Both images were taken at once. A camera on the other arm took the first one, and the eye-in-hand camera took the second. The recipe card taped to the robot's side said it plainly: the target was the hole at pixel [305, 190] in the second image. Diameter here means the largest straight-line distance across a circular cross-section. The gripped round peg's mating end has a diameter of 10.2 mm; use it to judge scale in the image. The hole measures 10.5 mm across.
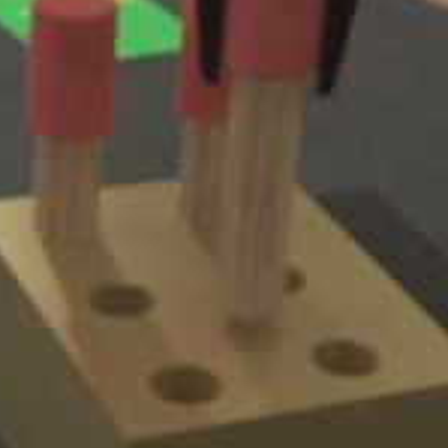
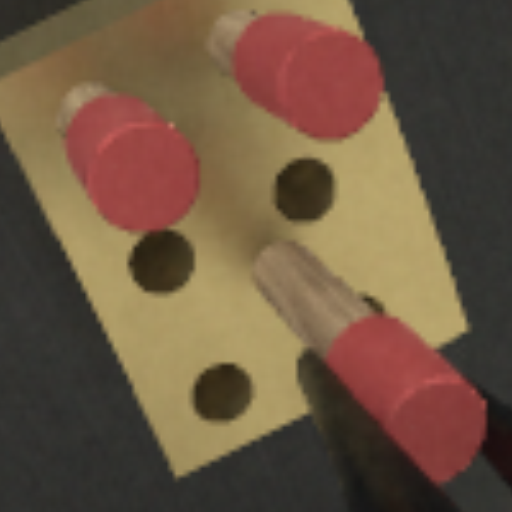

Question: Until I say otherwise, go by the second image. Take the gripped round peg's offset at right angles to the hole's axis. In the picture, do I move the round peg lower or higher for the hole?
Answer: Move it higher in the picture.
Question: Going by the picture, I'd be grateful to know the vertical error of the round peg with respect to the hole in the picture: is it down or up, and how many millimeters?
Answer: Down, 12.2 mm
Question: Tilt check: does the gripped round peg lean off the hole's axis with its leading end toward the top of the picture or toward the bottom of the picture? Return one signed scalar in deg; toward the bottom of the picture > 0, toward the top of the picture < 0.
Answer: +0.3
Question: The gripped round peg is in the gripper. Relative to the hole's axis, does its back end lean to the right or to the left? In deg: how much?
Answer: left, 0.3 degrees
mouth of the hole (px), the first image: x=272, y=278
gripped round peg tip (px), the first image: x=248, y=309
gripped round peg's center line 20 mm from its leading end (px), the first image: x=259, y=188
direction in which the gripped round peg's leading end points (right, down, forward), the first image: [-0.09, 0.88, 0.46]
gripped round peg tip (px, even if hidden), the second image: x=281, y=268
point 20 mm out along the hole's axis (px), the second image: x=351, y=226
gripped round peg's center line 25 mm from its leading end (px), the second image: x=334, y=324
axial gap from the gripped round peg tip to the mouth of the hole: 0.9 mm
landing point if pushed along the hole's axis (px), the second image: x=279, y=266
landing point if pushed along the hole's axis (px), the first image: x=248, y=314
